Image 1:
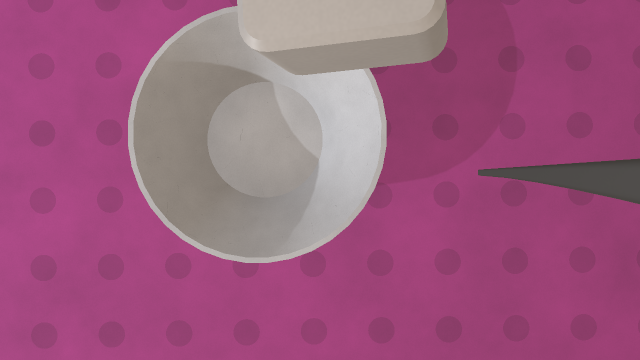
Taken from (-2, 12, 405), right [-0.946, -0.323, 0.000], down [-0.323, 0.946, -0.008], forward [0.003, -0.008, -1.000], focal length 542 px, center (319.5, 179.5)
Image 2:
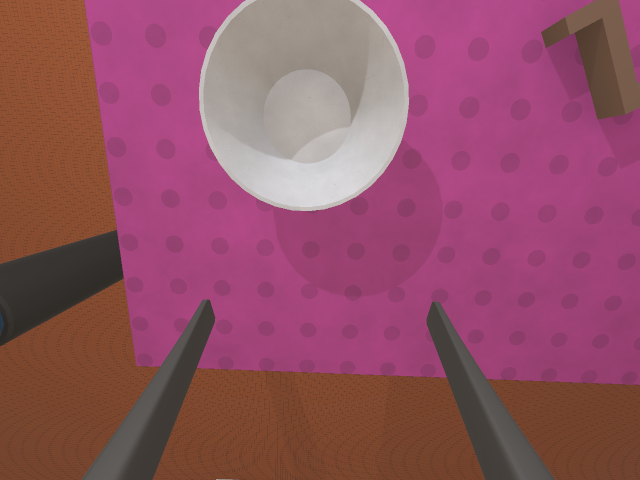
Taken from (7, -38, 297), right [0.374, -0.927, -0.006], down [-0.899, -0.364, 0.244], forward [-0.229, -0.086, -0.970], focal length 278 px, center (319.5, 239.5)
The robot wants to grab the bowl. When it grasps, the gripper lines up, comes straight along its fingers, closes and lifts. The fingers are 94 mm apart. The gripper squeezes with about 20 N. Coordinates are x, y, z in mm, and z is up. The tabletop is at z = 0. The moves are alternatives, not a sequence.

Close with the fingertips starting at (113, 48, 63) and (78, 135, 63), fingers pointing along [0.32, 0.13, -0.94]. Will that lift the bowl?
No.

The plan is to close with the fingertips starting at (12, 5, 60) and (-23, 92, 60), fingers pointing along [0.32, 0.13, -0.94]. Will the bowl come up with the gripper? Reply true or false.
false
